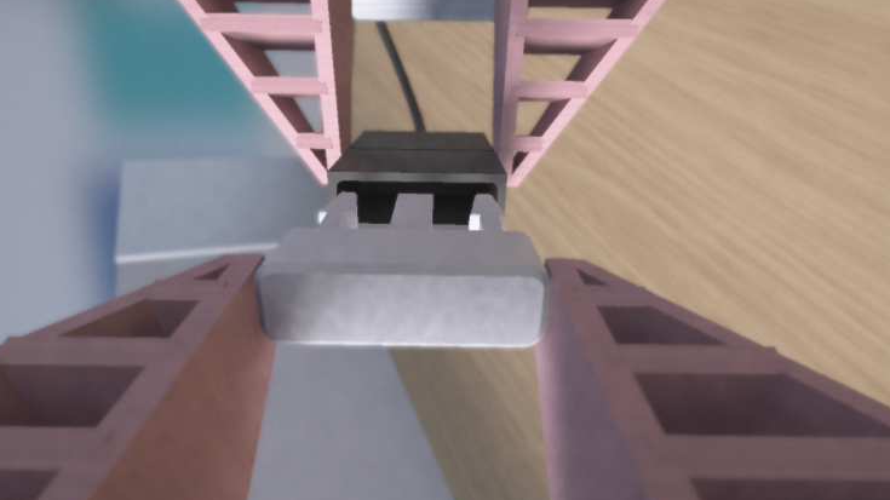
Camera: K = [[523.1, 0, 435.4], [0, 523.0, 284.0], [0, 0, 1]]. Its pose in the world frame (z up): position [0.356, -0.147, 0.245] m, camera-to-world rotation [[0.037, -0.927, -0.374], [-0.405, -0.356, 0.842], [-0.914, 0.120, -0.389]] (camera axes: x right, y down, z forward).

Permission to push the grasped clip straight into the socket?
Yes. It's lined up and straight, so slide it straight in.
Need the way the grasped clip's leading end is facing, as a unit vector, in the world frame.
[0.05, 0.91, -0.41]
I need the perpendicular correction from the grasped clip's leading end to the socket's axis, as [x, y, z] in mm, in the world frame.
[0.1, 0.0, 0.0]
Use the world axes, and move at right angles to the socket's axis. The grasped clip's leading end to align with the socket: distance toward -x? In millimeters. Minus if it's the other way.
-0.1
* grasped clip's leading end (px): [415, 214]
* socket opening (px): [417, 203]
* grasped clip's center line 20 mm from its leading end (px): [410, 254]
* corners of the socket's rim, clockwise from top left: [335, 180], [498, 182], [495, 225], [338, 223]
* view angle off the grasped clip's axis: 17°
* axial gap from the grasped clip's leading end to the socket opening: 7.2 mm
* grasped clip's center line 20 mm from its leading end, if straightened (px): [410, 253]
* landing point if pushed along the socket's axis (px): [417, 203]
